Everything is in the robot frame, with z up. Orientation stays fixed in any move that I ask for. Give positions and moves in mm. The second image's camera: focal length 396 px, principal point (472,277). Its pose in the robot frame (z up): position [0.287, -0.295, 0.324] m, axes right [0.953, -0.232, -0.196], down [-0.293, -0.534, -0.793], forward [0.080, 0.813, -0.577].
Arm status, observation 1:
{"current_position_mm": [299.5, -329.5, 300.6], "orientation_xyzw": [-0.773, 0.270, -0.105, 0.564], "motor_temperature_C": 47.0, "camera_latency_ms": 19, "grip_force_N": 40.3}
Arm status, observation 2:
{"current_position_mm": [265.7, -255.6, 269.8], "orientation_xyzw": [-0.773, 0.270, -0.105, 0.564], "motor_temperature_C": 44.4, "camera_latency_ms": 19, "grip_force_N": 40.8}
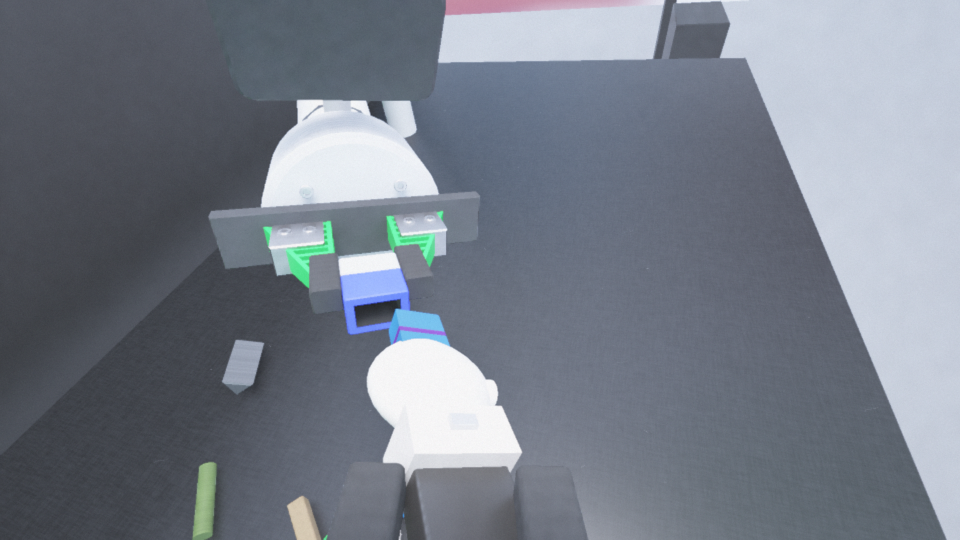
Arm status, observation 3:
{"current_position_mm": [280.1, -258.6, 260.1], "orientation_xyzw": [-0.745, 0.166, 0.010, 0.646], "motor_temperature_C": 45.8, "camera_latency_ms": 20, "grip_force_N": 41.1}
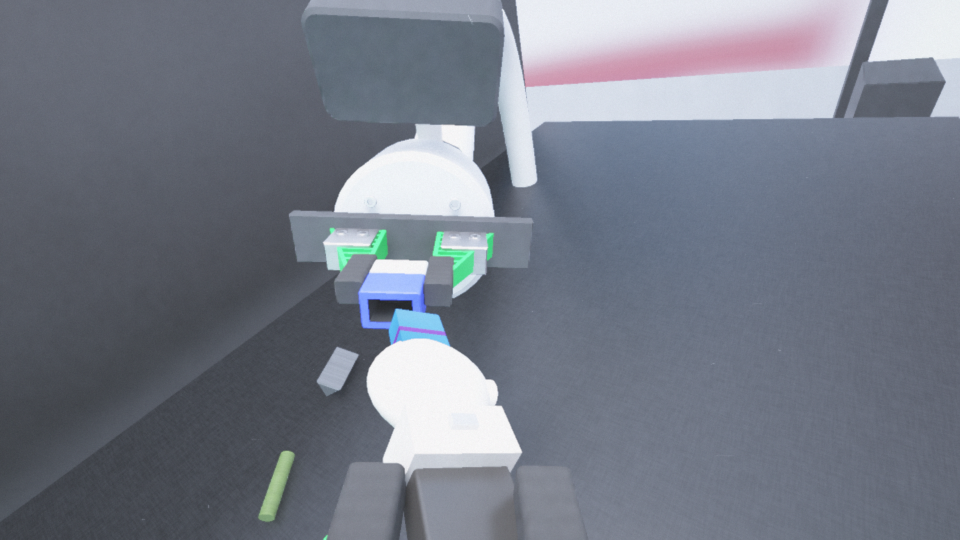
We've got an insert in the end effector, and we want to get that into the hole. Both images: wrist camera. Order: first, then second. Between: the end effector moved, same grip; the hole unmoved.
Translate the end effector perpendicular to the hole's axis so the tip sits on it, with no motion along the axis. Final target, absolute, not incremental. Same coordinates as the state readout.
[271.5, -257.0, 259.1]
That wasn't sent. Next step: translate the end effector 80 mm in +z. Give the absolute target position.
[280.1, -258.6, 340.1]
